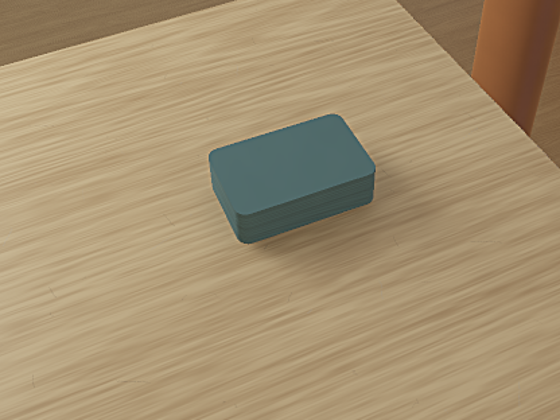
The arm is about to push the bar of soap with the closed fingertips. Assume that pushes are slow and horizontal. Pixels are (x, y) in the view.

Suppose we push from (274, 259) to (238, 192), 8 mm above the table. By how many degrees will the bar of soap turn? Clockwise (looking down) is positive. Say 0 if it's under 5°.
36
